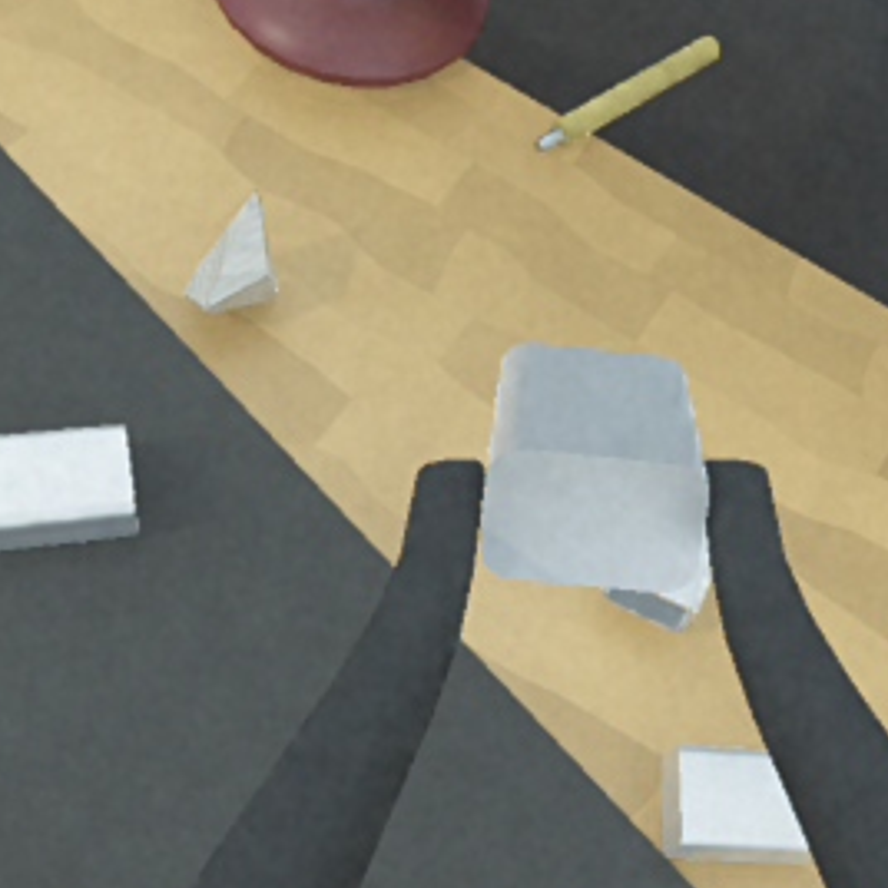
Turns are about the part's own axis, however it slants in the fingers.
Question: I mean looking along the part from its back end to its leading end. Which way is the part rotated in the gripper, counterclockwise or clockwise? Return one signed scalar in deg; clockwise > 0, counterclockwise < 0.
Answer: 7
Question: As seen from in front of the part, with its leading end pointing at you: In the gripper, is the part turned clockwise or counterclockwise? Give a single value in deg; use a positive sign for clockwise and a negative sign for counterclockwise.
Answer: -7
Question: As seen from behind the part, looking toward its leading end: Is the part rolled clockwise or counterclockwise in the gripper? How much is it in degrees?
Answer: clockwise, 7°
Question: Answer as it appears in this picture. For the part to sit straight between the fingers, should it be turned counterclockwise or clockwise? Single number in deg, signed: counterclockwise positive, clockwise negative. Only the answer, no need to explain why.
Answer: 7
